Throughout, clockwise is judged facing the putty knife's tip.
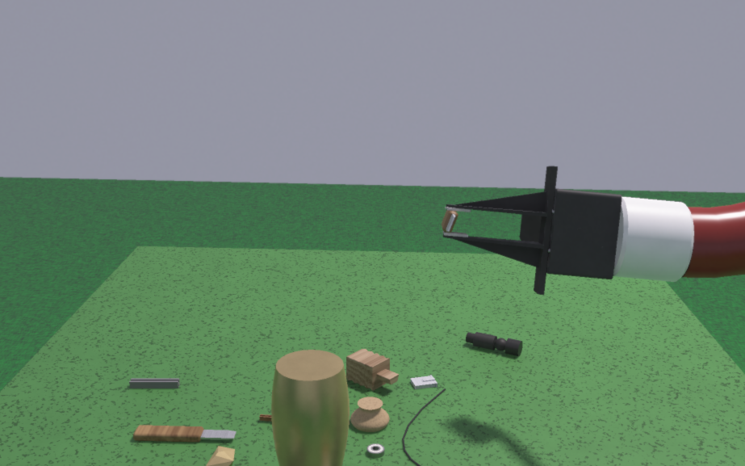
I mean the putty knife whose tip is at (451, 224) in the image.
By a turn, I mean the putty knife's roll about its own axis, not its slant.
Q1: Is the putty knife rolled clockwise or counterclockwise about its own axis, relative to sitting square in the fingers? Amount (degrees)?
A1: Clockwise, 16.3 degrees
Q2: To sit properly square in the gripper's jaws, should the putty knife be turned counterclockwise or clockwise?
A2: Counterclockwise
